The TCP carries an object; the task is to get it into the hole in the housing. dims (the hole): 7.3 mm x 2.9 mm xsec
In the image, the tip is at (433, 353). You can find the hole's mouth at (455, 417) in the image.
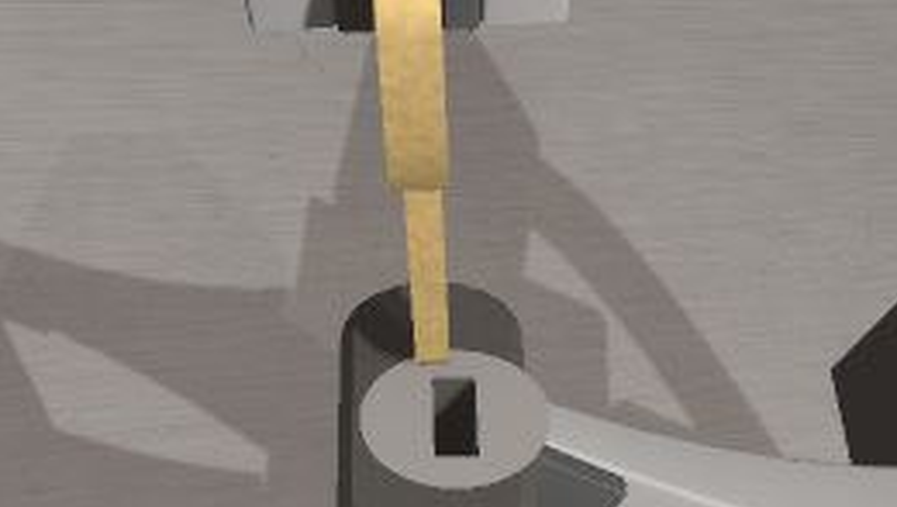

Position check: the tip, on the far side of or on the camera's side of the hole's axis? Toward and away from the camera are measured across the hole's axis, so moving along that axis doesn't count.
far side
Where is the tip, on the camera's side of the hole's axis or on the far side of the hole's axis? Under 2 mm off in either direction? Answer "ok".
far side
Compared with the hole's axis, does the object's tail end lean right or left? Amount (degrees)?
2° left
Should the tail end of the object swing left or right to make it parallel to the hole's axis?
right
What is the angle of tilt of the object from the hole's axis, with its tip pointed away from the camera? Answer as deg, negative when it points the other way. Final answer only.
+4
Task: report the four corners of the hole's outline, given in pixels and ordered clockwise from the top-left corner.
(431, 378), (474, 377), (479, 457), (434, 458)
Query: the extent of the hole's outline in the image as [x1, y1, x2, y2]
[431, 377, 479, 458]
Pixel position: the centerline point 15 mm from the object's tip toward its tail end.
(423, 191)
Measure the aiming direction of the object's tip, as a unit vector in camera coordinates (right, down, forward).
[0.06, 0.67, 0.74]
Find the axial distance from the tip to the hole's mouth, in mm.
1.1
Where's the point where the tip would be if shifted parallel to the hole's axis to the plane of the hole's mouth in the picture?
(433, 365)
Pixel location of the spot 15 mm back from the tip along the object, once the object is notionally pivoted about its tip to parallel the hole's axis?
(431, 178)
